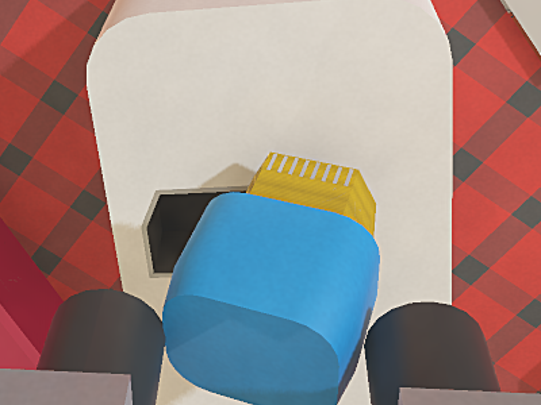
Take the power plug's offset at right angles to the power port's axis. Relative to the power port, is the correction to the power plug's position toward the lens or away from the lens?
Away from the lens
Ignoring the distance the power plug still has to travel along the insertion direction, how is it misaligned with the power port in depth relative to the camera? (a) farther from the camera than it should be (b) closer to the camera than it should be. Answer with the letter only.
b
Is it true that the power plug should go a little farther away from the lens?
Yes
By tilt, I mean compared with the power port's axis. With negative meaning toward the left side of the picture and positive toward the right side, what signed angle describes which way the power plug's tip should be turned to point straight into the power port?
-16.5°
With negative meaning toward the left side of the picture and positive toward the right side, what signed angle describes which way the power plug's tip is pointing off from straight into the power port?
+16.5°
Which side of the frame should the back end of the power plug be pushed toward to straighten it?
Right
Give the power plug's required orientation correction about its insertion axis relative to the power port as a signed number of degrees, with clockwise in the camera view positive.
-5.3°
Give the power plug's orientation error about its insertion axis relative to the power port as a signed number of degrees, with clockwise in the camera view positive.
5.3°
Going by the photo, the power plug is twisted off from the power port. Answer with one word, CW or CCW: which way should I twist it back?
CCW
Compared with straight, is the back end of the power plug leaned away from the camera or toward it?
Away from the camera
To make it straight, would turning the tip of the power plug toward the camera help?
No
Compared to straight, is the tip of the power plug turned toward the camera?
Yes
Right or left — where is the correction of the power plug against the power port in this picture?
Left
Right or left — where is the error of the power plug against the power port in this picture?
Right
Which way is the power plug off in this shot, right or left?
It's off to the right.
